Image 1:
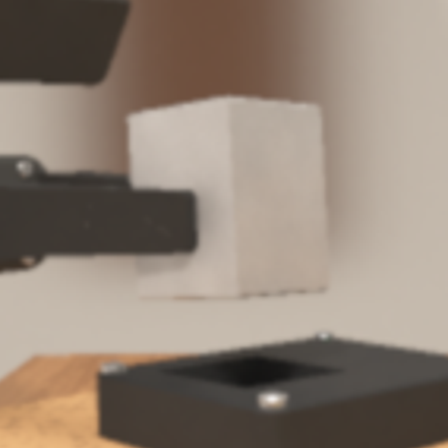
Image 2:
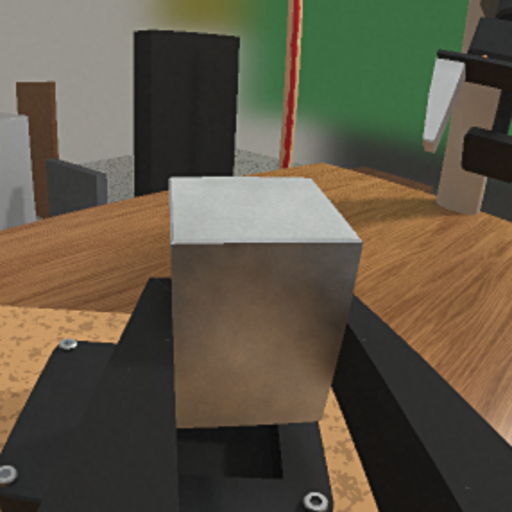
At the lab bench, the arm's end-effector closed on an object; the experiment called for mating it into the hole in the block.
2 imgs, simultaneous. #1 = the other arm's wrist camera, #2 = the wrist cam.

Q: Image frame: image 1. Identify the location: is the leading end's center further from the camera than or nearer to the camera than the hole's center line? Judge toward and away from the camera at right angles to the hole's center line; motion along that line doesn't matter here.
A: Nearer
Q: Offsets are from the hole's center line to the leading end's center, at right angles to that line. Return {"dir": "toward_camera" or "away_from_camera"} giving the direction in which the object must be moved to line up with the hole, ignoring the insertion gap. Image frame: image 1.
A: {"dir": "away_from_camera"}
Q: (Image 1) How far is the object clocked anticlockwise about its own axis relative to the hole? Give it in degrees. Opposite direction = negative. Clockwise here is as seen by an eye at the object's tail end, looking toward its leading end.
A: +6
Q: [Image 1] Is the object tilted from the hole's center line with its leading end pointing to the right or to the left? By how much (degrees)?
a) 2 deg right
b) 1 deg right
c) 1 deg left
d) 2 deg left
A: a
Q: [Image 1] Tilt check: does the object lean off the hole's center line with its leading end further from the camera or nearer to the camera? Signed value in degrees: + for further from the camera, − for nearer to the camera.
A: -4
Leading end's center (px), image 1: (234, 295)
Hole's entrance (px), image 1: (251, 370)
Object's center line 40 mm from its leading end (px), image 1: (226, 138)
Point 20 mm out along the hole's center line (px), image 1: (250, 293)
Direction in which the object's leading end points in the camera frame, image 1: [0.05, 0.98, 0.18]
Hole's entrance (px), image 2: (217, 429)
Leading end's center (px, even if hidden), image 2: (240, 377)
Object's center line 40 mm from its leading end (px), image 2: (252, 235)
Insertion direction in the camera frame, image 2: [-0.01, 0.87, 0.50]
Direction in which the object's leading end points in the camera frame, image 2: [0.02, 0.83, 0.56]
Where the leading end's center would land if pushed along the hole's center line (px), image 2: (233, 432)
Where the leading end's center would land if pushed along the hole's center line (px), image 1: (235, 372)
